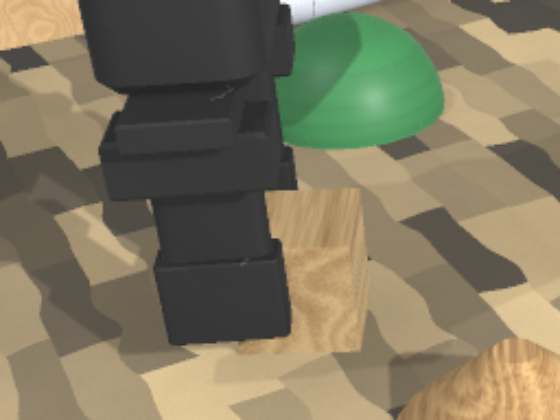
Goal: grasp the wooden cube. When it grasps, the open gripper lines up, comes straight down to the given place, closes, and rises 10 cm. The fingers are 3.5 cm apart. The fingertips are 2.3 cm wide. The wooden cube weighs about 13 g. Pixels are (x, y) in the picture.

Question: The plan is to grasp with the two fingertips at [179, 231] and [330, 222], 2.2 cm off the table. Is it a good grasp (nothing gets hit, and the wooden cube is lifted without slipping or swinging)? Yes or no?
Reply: No
